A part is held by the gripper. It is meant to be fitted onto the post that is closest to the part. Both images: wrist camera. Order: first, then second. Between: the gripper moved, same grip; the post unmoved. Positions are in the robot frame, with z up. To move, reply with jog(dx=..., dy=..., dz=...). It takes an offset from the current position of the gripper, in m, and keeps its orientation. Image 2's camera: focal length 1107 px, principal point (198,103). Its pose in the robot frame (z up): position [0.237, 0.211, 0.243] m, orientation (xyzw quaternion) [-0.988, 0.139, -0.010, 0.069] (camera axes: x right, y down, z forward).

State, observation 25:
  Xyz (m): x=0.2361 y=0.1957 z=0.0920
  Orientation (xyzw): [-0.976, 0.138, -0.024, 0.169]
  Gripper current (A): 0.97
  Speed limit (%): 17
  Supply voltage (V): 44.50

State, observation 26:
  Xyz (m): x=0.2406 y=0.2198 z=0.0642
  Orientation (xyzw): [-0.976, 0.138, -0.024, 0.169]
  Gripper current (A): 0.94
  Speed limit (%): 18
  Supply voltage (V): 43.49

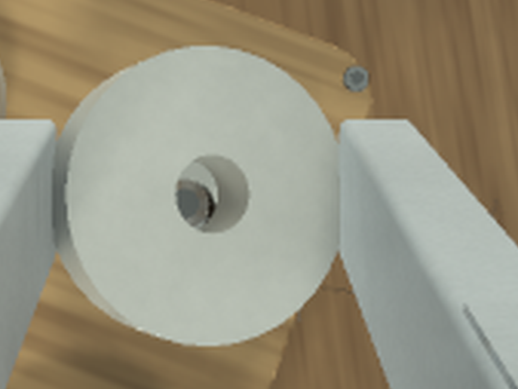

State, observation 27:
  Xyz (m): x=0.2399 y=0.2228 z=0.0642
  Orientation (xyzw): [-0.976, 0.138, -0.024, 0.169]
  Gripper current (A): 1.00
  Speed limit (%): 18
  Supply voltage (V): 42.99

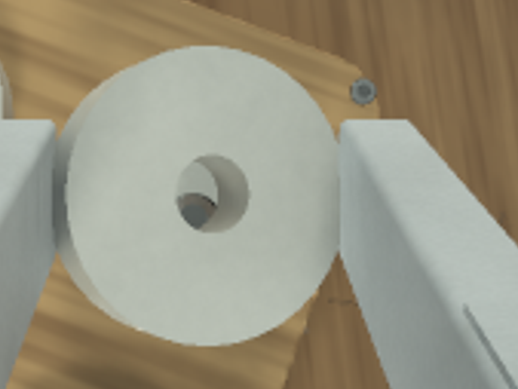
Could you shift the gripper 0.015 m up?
jog(dx=0.0000, dy=0.0000, dz=0.0150)

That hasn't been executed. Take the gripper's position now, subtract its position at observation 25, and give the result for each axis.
x=0.0038 y=0.0271 z=-0.0278

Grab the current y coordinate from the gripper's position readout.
0.2228
